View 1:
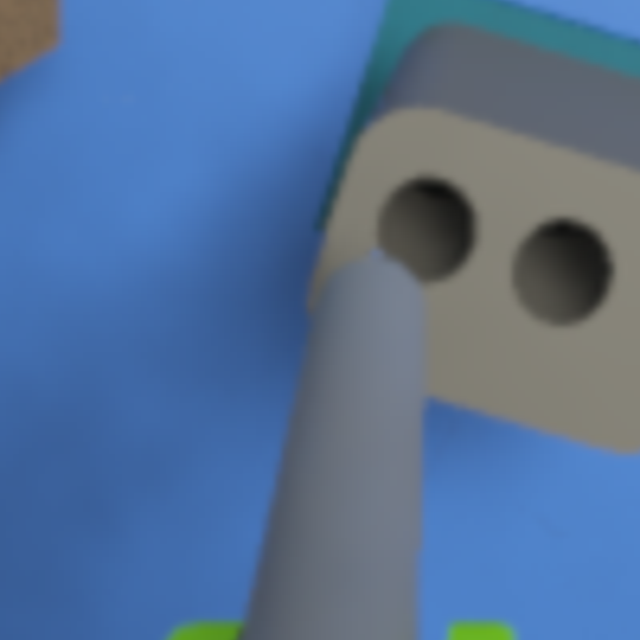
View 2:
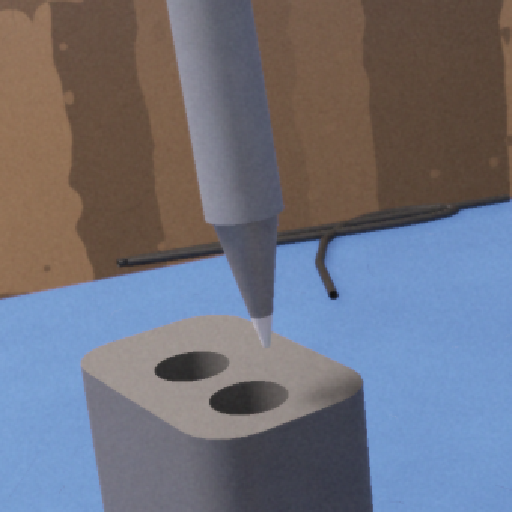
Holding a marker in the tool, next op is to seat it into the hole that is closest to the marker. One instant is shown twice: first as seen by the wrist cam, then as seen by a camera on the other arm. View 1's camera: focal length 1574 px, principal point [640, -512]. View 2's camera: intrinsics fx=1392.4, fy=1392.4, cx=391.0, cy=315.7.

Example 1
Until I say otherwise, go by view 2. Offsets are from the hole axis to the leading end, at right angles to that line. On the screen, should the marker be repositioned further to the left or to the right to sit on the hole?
It should be repositioned further to the left.

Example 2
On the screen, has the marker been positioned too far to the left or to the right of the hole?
It has been positioned too far to the right.

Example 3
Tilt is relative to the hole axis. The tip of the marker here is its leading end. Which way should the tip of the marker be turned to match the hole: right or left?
Left

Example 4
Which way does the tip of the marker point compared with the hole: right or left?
Right

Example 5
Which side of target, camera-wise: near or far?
Near.

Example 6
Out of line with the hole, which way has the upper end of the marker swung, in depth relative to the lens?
Away from the lens

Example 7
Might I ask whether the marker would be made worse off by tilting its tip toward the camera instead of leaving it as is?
Yes

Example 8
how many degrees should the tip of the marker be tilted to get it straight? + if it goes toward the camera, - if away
-3°
